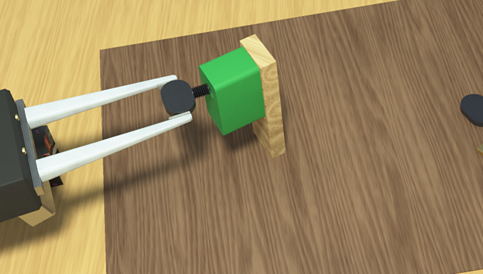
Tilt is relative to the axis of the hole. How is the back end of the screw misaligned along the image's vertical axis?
Tilted up
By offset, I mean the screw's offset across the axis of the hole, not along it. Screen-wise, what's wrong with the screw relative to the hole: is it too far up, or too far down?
It's too far up on the screen.
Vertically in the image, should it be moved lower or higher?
Lower
